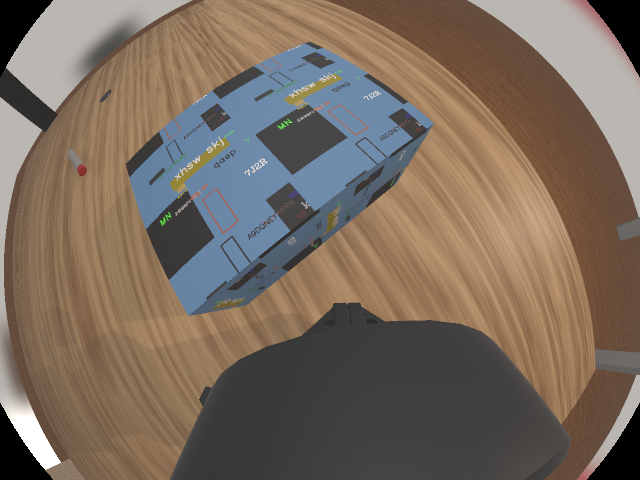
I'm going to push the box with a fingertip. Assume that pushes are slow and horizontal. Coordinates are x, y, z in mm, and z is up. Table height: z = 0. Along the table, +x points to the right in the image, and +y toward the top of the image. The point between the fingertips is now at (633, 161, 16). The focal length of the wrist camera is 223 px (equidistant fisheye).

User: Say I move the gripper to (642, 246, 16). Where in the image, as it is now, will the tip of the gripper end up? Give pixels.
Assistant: (358, 152)

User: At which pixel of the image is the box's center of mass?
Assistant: (271, 165)

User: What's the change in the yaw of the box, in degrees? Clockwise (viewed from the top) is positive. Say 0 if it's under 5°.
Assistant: -21
